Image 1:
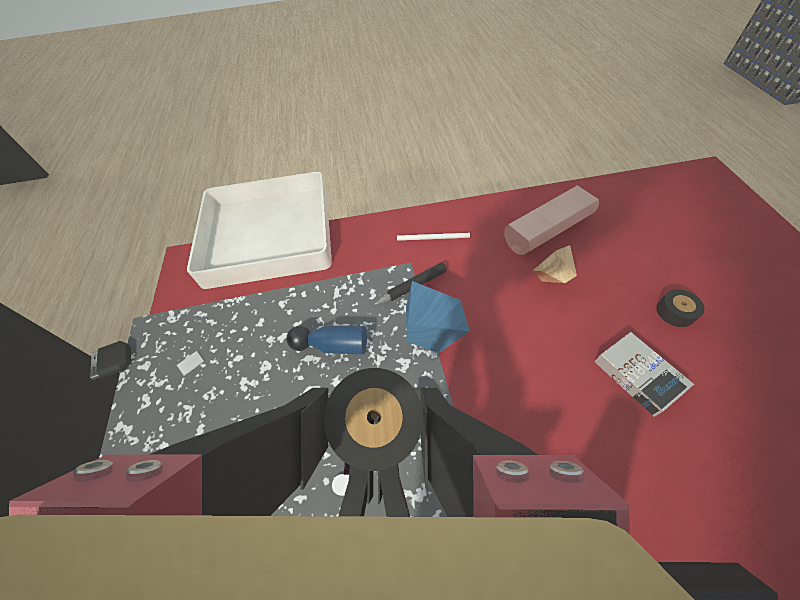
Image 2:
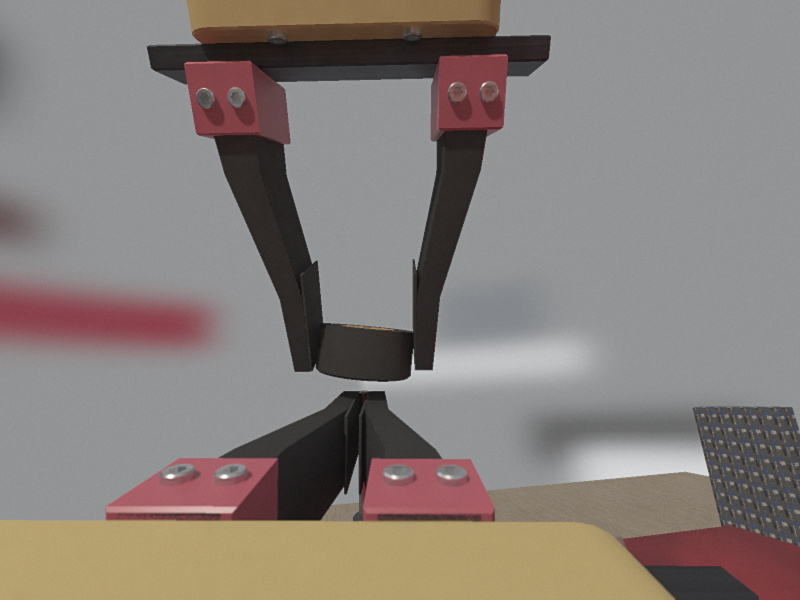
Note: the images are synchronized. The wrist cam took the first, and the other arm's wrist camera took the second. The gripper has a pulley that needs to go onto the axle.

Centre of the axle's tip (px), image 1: [374, 415]
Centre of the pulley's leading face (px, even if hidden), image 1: [373, 420]
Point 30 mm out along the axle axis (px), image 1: [368, 413]
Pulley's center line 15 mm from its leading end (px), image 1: [373, 417]
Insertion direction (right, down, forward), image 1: [0.01, 0.31, 0.95]
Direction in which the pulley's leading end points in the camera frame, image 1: [-0.08, 0.36, 0.93]
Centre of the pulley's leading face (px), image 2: [363, 372]
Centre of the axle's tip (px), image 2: [363, 391]
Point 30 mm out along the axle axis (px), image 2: [364, 309]
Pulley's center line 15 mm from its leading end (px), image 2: [367, 331]
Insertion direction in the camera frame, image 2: [-0.01, 1.00, 0.02]
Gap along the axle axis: 7.1 mm
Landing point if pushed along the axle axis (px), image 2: [363, 392]
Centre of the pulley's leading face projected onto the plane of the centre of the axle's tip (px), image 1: [374, 420]

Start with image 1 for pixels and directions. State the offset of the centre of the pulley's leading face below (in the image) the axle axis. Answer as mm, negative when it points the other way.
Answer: 1.8

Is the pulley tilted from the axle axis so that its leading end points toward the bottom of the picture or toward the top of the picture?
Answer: Down

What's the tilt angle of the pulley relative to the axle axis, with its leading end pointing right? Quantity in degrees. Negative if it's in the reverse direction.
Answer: -5

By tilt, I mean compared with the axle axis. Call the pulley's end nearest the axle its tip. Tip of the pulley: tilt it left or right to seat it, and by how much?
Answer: Right by 5°
